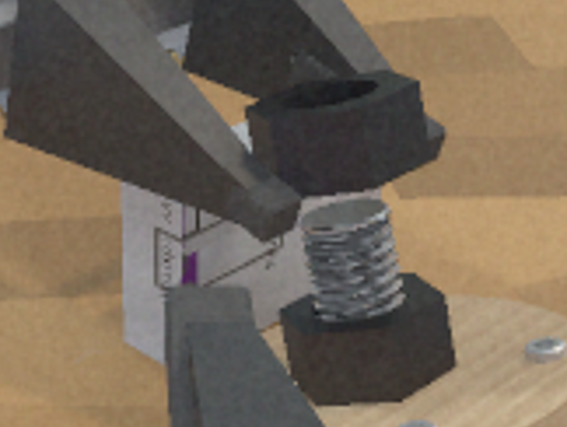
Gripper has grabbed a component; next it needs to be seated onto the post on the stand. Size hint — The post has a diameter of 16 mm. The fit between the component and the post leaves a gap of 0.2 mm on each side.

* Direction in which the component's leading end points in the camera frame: [0.23, 0.92, 0.32]
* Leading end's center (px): [343, 172]
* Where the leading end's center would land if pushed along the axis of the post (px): [350, 212]
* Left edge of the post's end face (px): [301, 220]
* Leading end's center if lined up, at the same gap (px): [336, 173]
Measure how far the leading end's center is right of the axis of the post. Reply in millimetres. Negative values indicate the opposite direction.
1.2
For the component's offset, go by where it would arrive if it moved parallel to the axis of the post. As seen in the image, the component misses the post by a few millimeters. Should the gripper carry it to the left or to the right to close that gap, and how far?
To the left, 1.2 mm
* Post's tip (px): [343, 212]
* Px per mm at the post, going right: 6.0
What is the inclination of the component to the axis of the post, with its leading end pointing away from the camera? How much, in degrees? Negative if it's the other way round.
0
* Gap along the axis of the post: 7.0 mm
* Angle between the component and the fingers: 58 deg
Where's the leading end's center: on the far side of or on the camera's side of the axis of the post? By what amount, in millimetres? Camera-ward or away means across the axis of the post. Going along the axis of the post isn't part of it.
0.6 mm to the camera's side
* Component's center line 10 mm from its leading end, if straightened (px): [333, 115]
